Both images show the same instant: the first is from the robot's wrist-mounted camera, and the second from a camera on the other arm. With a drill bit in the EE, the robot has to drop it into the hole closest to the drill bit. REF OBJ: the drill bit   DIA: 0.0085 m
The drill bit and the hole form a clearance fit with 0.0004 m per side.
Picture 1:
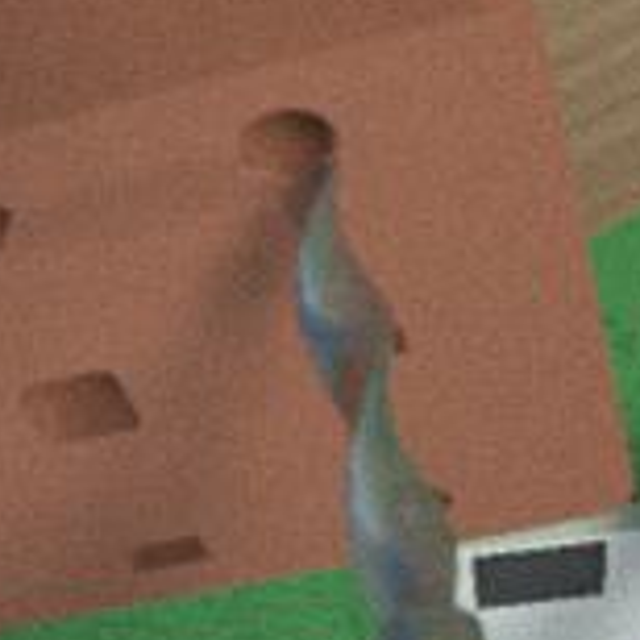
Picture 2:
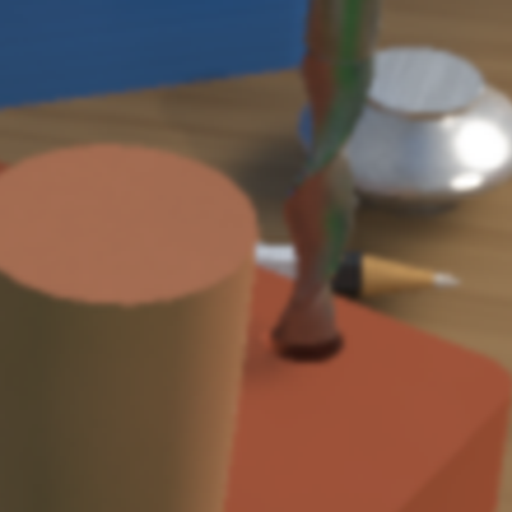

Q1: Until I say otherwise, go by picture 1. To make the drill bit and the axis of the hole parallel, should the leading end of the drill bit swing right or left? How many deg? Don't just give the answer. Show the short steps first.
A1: Leading end at (312, 188)
30 mm back along its center line: (382, 462)
If it were straight, that would be at (350, 455)
The difference has a component of 31.8 px right
At about 12.25 px/mm, that's 31.8 / 12.25 = 2.6 mm
Its tail end leans asin(2.6 / 30) = 5° that way, so its leading end points left
So: Right, 5 degrees
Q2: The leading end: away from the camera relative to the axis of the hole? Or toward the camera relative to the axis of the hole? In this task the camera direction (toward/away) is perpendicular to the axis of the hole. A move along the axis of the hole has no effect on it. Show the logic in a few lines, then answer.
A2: Picture 1: leading end at (312, 188), hole at (287, 146)
Picture 2: leading end at (303, 334), hole at (304, 339)
Let g be the gap along the axis, d the offset away from picture 1's camera, and s the offset to the right in picture 1
s ≈ 1.9 mm
In picture 1 it looks 4.3 mm out along the axis: 0.71 g + 0.71 d - 0.01 s = 4.3
In picture 2 it looks 0.7 mm out along the axis: 0.81 g - 0.47 d - 0.35 s = 0.7
Solving: g = 3.3 mm, d = 2.8 mm
So: Away
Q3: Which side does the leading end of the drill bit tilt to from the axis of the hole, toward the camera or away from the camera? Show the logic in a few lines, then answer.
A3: If it were straight, the drill bit would be seen about 47° from end-on
It's seen about 50° from end-on
Its tail end leans 50 - 47 = 3° away from the camera, so its leading end points toward the camera
So: Toward
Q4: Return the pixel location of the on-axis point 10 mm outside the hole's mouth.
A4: (297, 222)
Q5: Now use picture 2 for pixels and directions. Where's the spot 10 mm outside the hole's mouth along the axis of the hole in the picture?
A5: (309, 274)
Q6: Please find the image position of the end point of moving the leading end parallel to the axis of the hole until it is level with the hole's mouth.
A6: (301, 355)
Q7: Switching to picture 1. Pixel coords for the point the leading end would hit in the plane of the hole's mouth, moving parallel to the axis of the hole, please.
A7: (309, 163)
